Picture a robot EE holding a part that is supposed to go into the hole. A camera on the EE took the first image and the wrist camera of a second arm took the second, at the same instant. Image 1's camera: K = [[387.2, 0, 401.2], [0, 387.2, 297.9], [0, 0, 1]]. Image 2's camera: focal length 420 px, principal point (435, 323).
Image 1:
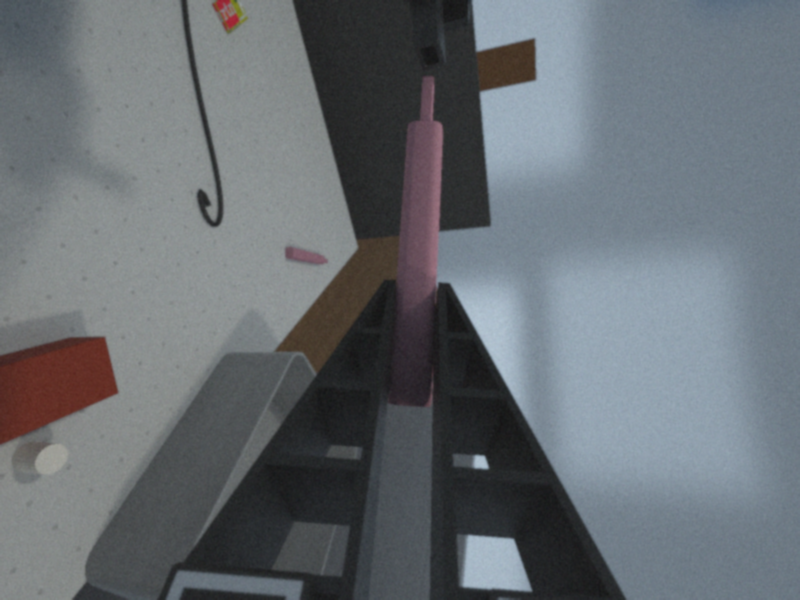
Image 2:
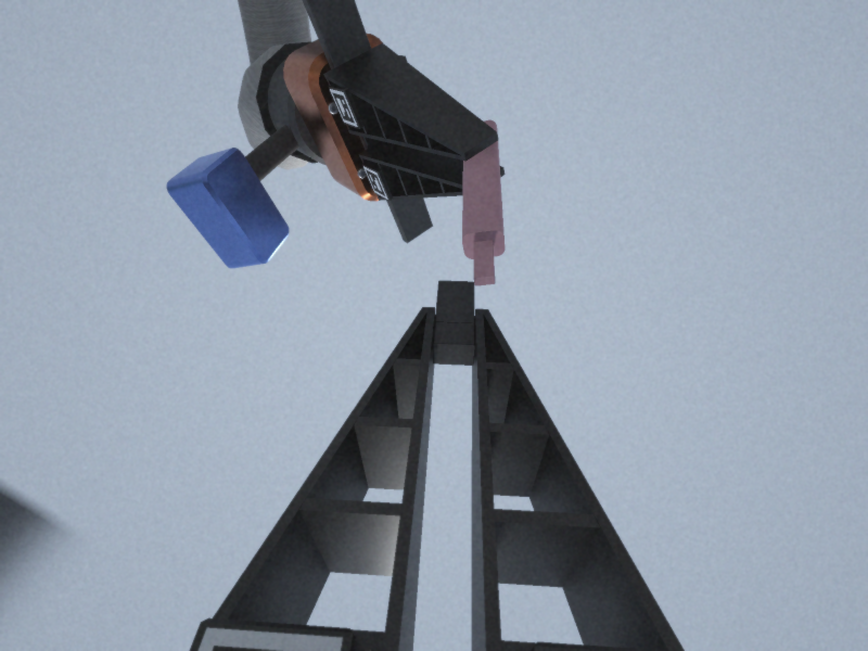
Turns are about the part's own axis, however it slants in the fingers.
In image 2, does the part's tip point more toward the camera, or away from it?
Toward
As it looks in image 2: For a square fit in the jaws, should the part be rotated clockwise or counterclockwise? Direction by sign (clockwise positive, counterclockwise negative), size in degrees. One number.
-5
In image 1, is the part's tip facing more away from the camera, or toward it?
Away
